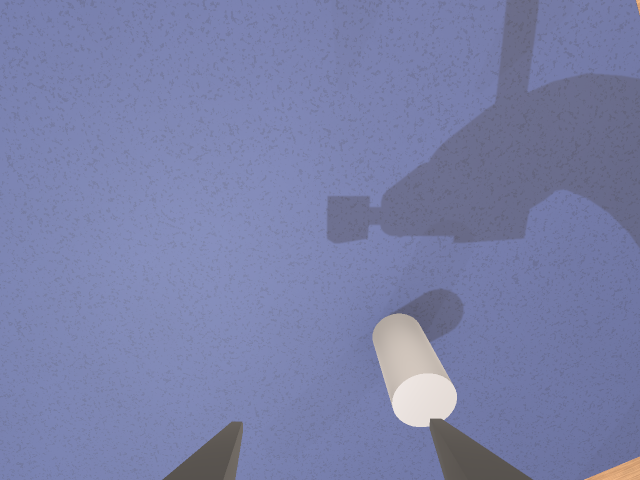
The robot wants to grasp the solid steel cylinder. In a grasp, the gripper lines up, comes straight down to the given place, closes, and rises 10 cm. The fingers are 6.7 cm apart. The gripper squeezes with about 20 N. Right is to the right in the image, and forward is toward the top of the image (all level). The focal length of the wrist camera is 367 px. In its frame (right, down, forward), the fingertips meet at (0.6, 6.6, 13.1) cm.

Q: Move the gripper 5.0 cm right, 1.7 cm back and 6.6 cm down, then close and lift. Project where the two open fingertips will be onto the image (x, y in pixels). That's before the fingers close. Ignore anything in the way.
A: (358, 354) and (480, 353)

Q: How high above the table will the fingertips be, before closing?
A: 4.6 cm

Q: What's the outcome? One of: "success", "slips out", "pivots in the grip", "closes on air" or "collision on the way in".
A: slips out

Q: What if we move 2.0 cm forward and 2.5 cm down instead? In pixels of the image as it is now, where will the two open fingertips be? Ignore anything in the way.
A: (250, 338) and (414, 337)

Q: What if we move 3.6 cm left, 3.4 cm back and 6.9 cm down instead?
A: (202, 380) and (322, 379)

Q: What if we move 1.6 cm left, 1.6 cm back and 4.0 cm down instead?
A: (225, 387) and (367, 385)

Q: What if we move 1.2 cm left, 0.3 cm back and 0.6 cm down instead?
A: (213, 420) and (392, 418)
